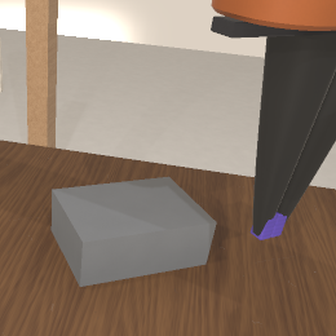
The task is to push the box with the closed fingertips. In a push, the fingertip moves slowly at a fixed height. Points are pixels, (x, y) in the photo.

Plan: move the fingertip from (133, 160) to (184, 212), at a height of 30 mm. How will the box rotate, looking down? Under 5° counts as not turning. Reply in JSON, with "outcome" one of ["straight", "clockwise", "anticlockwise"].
{"outcome": "clockwise"}
